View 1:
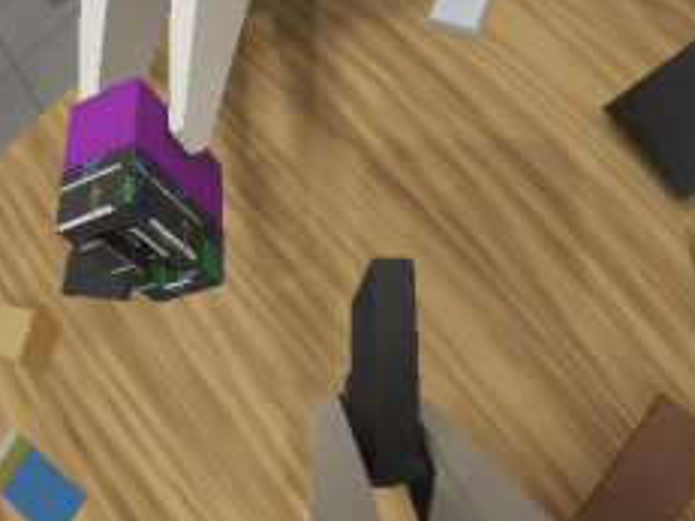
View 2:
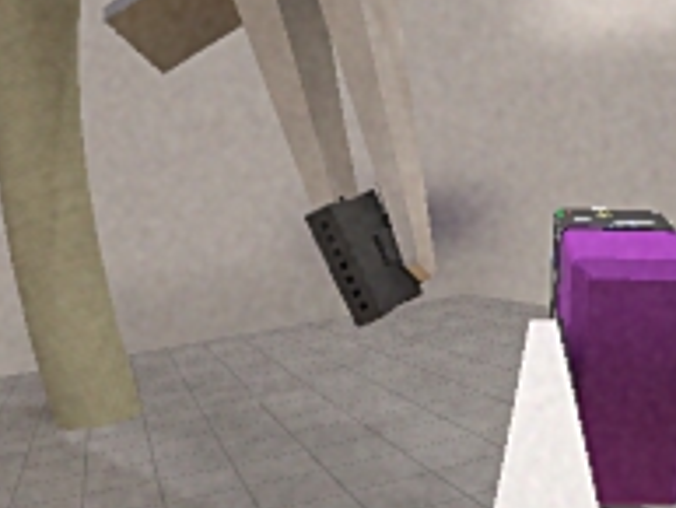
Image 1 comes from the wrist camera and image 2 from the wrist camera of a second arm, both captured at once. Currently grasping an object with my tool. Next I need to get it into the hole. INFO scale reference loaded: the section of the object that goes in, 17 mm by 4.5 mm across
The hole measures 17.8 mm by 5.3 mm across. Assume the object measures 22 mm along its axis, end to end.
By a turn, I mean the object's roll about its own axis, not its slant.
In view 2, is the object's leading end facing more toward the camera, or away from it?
toward
